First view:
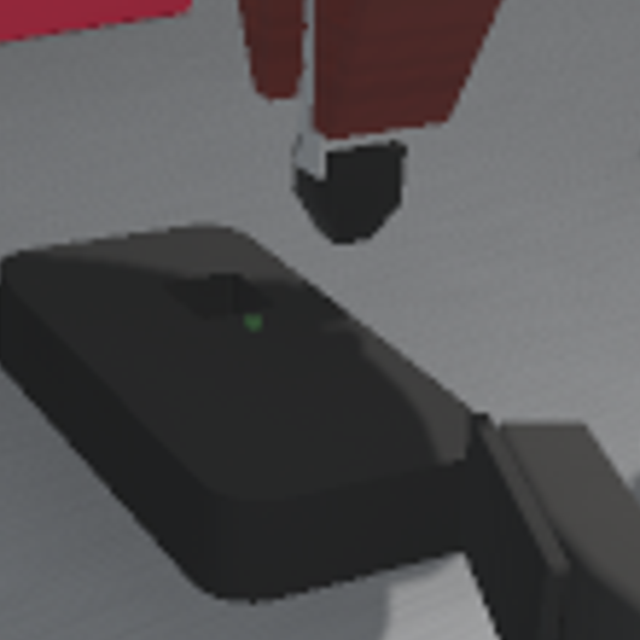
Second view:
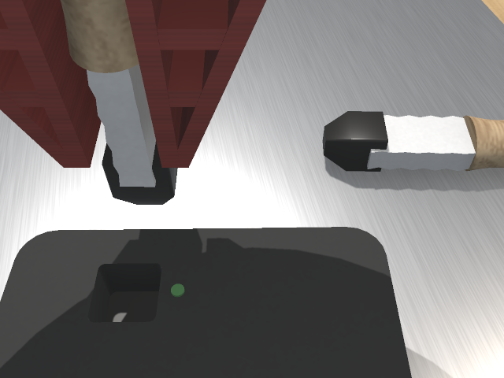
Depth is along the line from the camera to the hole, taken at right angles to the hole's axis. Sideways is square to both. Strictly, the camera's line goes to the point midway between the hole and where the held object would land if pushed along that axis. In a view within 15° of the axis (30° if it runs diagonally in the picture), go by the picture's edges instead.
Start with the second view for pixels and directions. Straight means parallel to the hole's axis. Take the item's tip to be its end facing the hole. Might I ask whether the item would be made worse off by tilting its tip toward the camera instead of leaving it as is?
No
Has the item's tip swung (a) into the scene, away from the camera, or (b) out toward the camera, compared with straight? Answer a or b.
a
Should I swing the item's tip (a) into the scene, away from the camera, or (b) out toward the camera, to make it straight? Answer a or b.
b
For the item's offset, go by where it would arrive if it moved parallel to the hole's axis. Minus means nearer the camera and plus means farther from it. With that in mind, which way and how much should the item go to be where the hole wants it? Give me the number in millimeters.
-11.2 mm
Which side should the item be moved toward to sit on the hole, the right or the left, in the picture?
left
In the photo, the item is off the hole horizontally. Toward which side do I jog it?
The left side
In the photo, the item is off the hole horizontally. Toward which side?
The right side
